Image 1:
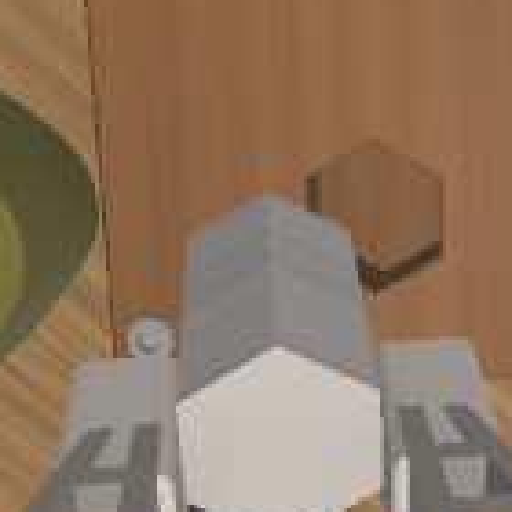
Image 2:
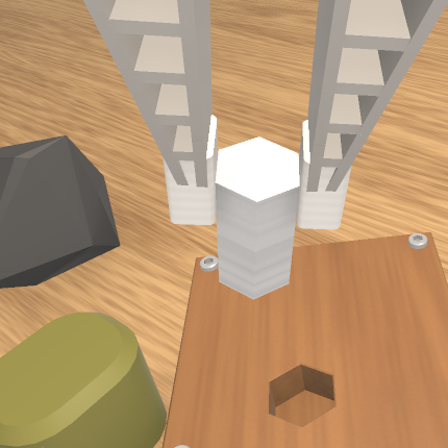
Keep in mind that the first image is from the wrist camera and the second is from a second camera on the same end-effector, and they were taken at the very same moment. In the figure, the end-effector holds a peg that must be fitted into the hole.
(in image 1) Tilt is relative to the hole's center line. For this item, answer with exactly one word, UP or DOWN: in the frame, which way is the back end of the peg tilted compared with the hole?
DOWN
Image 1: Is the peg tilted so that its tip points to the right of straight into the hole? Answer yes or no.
no
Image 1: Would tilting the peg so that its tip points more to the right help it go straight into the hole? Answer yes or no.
yes
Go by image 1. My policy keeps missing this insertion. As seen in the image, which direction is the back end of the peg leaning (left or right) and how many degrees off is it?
Right, 11 degrees
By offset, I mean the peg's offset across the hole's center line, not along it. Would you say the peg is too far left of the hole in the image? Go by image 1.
Yes
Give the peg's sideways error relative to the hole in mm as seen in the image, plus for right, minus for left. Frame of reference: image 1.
-5.3 mm
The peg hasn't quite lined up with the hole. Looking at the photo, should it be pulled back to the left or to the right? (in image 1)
It should be pulled back to the right.
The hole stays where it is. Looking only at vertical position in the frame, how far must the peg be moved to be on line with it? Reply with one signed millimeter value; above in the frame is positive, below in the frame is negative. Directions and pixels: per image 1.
-2.9 mm
